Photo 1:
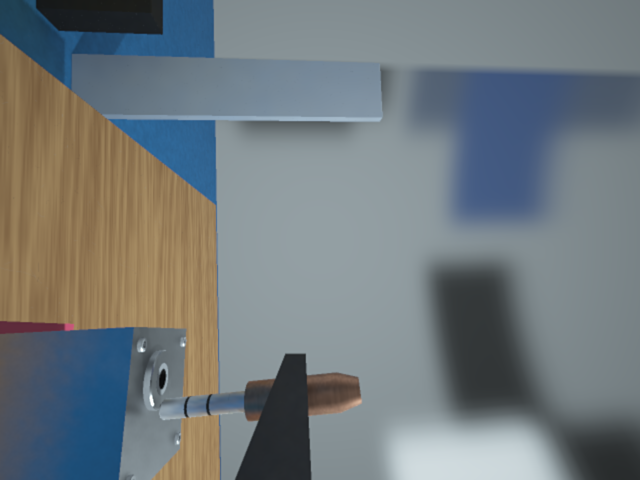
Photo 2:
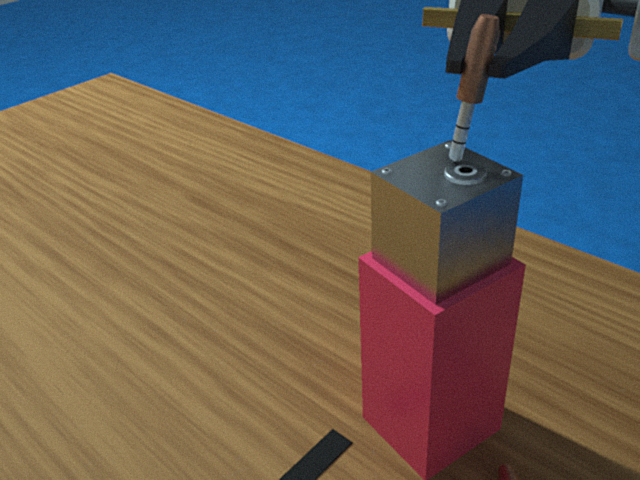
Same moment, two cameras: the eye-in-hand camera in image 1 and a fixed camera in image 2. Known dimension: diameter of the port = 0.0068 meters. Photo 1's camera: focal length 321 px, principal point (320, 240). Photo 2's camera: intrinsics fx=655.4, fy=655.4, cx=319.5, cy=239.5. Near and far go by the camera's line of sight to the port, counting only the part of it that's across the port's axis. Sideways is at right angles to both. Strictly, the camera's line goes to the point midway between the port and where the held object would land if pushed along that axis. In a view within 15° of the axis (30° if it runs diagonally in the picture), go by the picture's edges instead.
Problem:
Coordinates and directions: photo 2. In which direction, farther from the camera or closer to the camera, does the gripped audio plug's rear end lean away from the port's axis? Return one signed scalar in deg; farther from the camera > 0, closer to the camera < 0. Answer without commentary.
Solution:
+6
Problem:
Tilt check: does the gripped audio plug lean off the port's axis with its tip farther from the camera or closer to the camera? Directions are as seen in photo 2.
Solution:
Closer
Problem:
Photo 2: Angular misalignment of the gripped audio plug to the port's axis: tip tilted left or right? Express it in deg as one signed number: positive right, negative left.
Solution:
-9
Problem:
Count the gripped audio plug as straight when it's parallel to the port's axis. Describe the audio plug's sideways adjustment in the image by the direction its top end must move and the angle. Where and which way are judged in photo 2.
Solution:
Left, 9°
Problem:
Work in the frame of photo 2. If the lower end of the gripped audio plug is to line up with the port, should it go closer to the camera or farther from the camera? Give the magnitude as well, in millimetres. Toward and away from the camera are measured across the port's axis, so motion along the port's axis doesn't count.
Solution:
7.9 mm closer
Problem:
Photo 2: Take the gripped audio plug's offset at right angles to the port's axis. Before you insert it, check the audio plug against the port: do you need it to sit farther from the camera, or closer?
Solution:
Closer
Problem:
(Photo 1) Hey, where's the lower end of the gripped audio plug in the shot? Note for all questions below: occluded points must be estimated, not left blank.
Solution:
(162, 409)
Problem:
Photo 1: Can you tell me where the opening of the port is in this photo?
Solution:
(162, 379)
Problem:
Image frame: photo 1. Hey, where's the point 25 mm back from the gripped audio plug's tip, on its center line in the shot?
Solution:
(234, 402)
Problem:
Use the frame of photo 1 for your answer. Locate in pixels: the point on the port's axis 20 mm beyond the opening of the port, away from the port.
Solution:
(220, 374)
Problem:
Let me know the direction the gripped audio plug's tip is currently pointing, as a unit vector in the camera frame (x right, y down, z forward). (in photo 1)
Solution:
[-0.99, 0.12, 0.05]
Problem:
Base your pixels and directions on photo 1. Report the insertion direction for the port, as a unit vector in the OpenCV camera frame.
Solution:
[-0.99, 0.03, -0.10]
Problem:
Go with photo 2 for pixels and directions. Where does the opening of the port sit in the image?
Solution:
(465, 170)
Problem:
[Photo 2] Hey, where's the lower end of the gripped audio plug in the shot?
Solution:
(454, 159)
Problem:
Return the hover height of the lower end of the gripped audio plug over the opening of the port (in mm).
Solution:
1.4
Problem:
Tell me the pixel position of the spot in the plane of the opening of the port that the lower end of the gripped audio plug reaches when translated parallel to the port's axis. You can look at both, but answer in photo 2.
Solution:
(454, 161)
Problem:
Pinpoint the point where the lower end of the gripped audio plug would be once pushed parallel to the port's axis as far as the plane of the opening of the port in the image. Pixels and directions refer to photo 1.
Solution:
(158, 409)
